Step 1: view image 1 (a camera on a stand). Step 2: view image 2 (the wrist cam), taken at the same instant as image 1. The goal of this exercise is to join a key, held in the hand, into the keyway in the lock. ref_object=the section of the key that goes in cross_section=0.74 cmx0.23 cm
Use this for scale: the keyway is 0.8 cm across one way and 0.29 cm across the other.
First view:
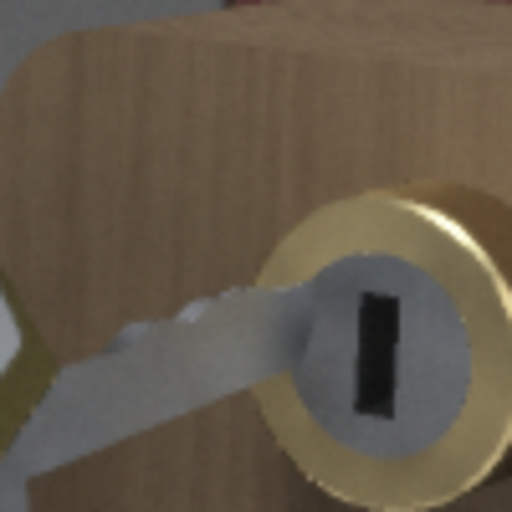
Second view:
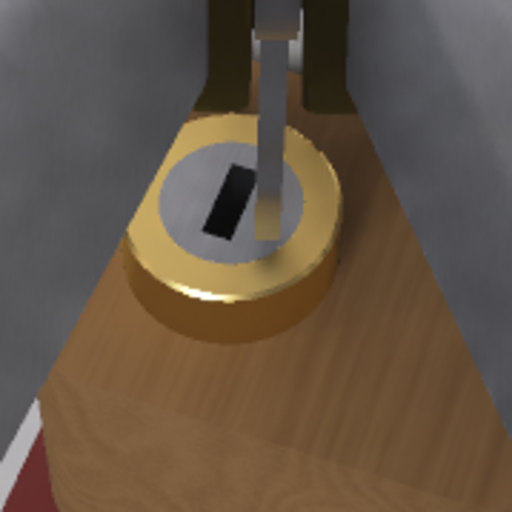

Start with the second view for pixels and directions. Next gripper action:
Tilt the key's tail end 3 degrees to the near side, pivoting on its tip. Twist it 18 degrees clockwise, as seen from its tail end. Move the key 3.3 mm left and 4.6 mm to the far side. Then guide it straight in.
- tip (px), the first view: (297, 300)
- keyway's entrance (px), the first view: (377, 355)
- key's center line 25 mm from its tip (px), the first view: (76, 387)
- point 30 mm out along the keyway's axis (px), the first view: (113, 439)
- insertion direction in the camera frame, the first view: [0.64, -0.14, 0.76]
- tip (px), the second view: (267, 230)
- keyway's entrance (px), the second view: (231, 201)
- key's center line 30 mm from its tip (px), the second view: (276, 9)
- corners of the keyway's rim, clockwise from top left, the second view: (231, 163), (261, 172), (231, 241), (201, 232)
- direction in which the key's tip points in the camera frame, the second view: [-0.08, 0.67, 0.74]
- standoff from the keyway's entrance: 2.5 mm
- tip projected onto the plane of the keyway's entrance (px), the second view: (266, 244)
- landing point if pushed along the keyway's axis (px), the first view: (317, 294)

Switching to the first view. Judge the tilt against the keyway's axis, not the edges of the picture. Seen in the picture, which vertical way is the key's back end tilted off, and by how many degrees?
Down, 3°
